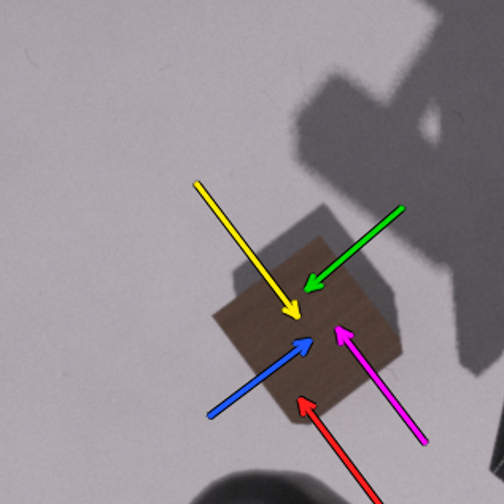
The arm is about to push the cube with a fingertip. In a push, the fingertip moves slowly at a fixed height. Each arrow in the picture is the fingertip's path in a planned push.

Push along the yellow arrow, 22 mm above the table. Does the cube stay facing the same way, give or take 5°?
Yes.
